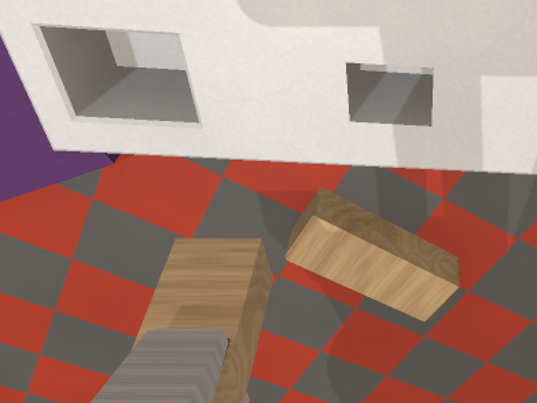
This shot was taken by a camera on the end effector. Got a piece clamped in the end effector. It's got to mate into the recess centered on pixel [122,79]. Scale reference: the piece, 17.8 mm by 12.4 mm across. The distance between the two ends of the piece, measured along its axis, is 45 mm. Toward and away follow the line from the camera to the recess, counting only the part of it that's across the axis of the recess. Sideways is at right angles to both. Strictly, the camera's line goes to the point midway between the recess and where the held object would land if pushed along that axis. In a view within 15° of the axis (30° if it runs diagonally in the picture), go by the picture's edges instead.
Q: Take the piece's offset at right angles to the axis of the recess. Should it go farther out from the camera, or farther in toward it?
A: Farther in toward the camera, 27.8 mm.
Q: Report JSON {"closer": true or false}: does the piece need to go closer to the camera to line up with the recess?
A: {"closer": true}
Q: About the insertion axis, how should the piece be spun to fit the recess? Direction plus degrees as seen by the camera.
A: CW 2.3°
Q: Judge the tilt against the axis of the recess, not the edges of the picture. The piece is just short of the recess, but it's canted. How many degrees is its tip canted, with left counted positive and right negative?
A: +2.5°
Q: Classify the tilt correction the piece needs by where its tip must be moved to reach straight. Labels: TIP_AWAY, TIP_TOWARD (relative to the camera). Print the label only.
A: TIP_AWAY
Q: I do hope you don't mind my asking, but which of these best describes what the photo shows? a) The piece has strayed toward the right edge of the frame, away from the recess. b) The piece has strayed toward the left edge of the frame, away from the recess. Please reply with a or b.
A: a
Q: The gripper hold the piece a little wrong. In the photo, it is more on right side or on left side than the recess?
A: Right side
